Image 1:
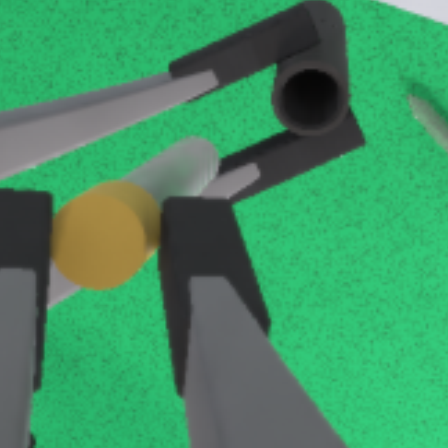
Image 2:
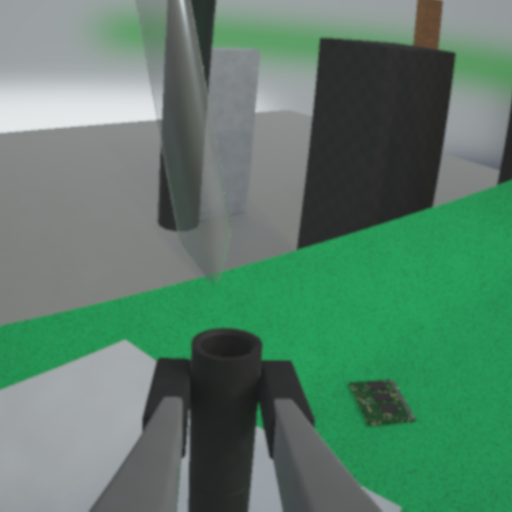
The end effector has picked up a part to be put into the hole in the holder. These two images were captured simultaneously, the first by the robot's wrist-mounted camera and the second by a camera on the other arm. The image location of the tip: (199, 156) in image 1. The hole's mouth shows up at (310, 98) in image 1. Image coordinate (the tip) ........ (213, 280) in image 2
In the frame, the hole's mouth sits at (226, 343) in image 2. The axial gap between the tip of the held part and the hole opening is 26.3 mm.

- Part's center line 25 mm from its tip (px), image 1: (182, 171)
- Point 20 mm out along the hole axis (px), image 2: (230, 270)
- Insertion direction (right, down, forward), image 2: [-0.03, 0.99, 0.14]
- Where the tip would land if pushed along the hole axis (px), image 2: (210, 389)
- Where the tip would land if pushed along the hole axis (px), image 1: (212, 120)

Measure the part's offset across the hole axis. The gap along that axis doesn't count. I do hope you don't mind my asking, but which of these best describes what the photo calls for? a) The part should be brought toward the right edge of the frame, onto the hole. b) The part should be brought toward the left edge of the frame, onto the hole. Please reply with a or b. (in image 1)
a

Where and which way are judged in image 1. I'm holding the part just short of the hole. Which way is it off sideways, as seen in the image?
Left.

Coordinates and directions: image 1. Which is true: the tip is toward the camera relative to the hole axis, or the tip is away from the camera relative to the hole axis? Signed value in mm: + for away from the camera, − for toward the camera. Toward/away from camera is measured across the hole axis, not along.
9.6

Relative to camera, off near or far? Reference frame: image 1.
Far

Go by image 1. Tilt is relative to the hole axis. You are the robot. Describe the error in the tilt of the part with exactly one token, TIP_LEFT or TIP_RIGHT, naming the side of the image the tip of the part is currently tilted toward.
TIP_RIGHT

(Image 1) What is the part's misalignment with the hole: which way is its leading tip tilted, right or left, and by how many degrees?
Right, 4 degrees

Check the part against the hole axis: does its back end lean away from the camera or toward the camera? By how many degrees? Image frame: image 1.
12° toward

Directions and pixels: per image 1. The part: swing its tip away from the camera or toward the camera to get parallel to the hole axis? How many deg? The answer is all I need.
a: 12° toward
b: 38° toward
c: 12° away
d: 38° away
a

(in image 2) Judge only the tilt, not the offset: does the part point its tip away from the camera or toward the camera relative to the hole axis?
Toward

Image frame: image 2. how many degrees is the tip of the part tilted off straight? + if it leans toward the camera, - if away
+3°

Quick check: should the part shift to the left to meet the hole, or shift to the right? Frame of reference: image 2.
It should shift to the right.
